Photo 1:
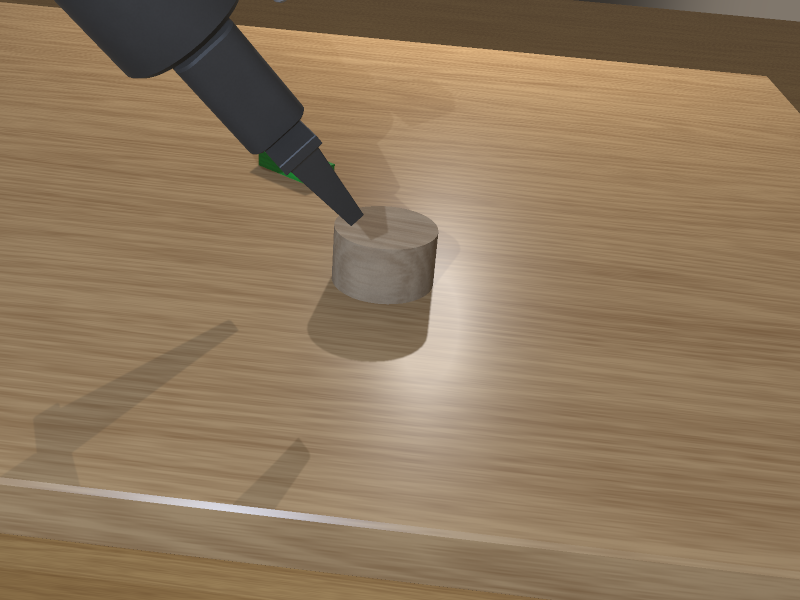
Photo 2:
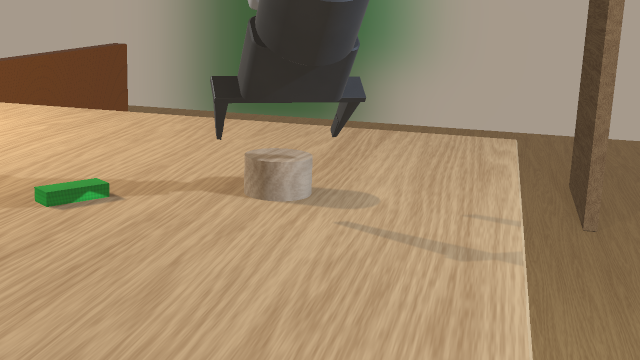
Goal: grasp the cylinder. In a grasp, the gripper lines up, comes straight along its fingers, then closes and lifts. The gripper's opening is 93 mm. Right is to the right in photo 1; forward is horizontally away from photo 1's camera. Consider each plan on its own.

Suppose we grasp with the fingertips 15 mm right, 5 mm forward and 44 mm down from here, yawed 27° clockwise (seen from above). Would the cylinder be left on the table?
Yes

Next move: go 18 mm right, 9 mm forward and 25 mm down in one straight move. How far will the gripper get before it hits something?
All the way

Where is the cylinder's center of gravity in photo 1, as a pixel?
[384, 253]

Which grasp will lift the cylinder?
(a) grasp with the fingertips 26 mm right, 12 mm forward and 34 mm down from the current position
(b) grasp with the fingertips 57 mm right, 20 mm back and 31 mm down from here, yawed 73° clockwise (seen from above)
(a)

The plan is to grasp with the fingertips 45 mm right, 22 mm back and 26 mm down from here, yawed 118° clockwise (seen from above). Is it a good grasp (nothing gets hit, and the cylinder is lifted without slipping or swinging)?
No

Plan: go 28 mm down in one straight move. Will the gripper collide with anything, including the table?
No.
